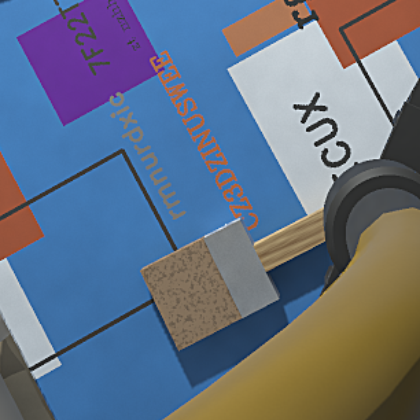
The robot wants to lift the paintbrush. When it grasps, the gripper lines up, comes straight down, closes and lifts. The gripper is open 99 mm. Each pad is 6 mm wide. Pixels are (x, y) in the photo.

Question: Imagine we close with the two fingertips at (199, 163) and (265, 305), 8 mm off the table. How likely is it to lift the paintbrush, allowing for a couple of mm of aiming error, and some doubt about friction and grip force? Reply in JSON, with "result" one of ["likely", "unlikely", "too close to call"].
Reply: {"result": "too close to call"}
